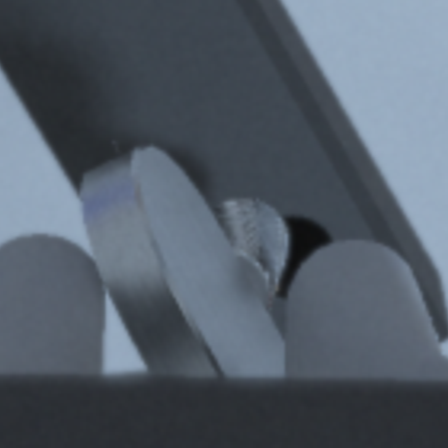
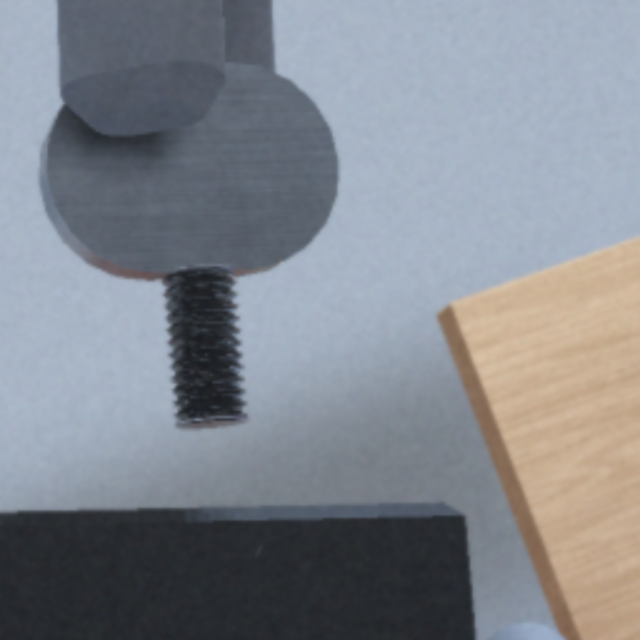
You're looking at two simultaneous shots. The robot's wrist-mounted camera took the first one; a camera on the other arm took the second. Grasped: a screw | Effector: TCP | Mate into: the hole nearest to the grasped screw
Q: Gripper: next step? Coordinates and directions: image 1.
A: Tilt the screw's rear end 5 degrees right, pivoting on its tip. Move the screw 3.2 mm right and 3.6 mm farther from the camera. Then slide it straight in.
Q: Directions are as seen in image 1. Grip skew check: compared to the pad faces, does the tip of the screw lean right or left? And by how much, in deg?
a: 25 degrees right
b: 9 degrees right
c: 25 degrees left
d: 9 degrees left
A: b
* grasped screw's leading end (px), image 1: (245, 238)
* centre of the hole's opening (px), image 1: (292, 257)
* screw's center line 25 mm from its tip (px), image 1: (199, 363)
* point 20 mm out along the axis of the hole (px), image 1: (293, 353)
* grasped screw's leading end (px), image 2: (211, 424)
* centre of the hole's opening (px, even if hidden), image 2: (273, 523)
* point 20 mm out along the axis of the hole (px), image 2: (256, 276)
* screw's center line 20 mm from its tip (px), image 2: (189, 172)
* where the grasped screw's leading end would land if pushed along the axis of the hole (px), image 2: (218, 523)
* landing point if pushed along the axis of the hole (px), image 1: (247, 206)
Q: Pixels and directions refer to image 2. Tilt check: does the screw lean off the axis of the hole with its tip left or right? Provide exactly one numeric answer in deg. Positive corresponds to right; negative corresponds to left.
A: 1
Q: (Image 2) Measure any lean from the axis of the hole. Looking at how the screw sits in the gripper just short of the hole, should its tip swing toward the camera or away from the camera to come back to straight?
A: Its tip should swing 5° toward the camera.
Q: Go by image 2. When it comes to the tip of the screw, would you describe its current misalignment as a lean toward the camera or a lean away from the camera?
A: Away
